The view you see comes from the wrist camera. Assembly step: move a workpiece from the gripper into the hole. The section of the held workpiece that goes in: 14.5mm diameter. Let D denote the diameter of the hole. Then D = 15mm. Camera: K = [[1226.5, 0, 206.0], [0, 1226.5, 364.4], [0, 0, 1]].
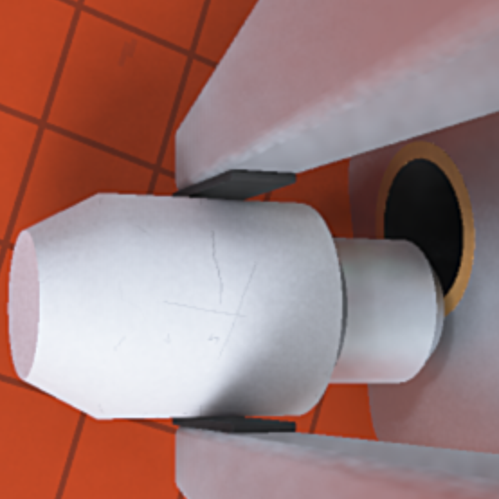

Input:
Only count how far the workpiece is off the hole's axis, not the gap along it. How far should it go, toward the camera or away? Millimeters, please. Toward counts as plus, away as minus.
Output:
+1 mm
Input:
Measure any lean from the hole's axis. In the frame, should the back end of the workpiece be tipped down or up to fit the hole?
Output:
down
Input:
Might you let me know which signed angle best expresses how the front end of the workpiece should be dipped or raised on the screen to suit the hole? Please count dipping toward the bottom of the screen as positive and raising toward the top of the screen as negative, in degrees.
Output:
-7°
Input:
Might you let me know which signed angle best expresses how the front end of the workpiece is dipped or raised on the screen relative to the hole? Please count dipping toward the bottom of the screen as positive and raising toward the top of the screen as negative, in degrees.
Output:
+7°
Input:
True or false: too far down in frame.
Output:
True
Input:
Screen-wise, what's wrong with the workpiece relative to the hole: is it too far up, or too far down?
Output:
It's too far down on the screen.
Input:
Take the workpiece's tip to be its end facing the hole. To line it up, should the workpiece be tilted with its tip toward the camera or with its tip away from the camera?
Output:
Tilt it 2° with its tip away from the camera.
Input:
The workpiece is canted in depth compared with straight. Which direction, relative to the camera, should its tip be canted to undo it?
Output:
Away from the camera
